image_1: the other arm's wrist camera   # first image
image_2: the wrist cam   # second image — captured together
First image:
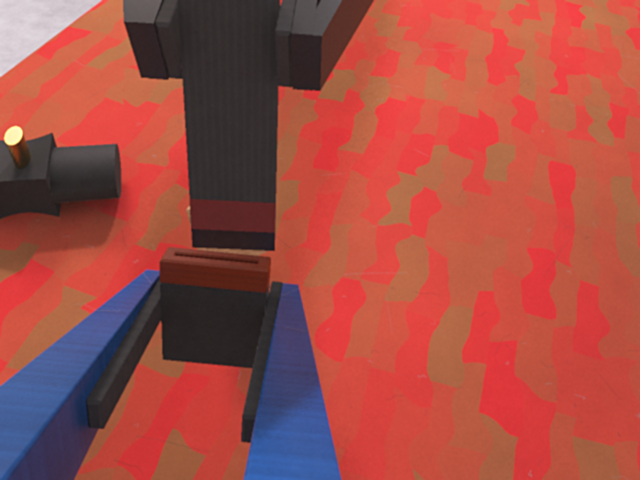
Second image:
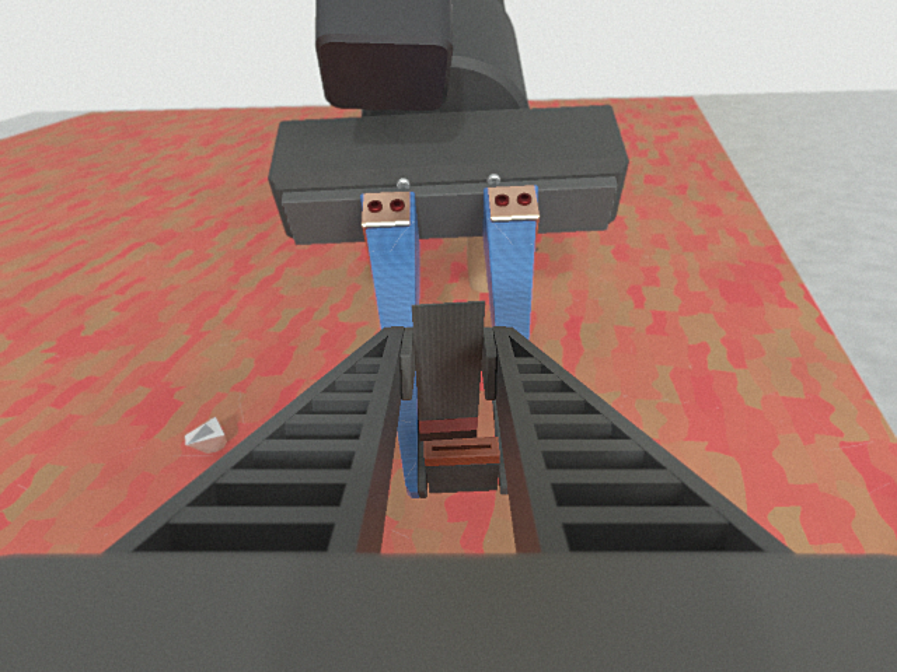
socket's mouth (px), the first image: x=216, y=257
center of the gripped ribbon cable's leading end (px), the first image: x=233, y=248
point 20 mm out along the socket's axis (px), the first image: x=218, y=158
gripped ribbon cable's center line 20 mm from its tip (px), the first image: x=232, y=147
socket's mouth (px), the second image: x=461, y=446
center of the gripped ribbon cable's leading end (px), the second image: x=448, y=438
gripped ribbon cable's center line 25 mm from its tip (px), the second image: x=448, y=384
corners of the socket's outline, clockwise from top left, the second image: x=432, y=446, x=490, y=443, x=490, y=447, x=432, y=450
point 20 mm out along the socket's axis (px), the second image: x=460, y=409
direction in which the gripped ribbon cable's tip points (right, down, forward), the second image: [0.00, 0.65, 0.76]
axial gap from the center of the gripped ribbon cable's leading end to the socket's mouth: 0.30 cm
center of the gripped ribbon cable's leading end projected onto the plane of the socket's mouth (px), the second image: x=448, y=443
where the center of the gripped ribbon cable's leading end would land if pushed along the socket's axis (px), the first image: x=233, y=262
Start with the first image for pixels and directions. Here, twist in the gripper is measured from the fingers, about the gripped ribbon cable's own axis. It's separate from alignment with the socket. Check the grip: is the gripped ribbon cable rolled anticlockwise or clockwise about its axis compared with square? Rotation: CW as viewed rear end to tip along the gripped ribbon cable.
anticlockwise
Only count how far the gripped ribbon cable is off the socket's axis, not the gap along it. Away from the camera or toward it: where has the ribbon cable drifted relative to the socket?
Toward it
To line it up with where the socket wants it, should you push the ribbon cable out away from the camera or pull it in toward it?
Push out
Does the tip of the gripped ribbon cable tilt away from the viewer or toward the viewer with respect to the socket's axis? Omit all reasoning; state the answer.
away
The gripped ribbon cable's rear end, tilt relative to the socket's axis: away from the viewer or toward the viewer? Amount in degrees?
3° toward
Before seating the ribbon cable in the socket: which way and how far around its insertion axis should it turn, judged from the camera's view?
clockwise 3°
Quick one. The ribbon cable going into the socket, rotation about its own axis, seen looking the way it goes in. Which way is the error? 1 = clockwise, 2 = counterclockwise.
2
